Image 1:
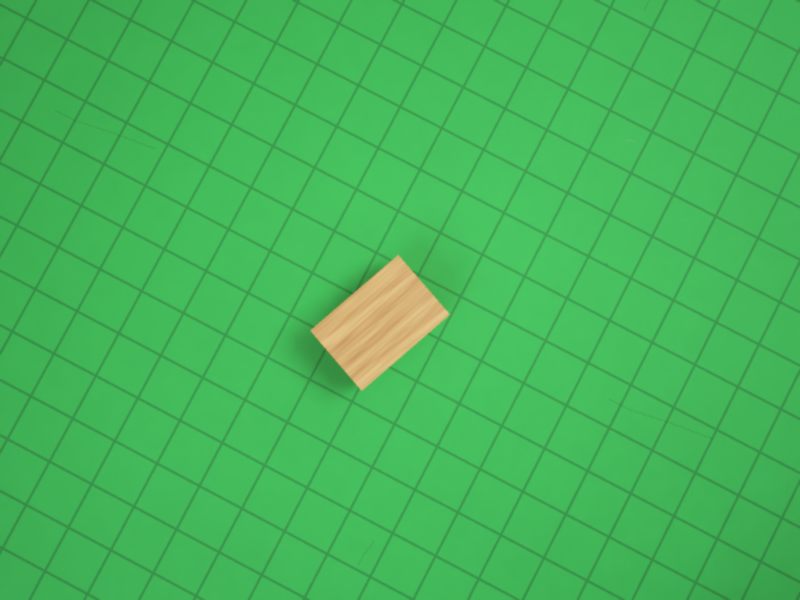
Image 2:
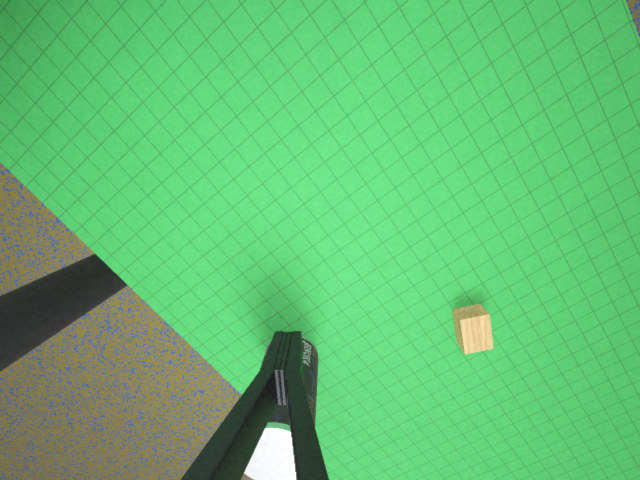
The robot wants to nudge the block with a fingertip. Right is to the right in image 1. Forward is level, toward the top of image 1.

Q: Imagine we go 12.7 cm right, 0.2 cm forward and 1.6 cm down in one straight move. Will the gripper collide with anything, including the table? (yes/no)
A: no
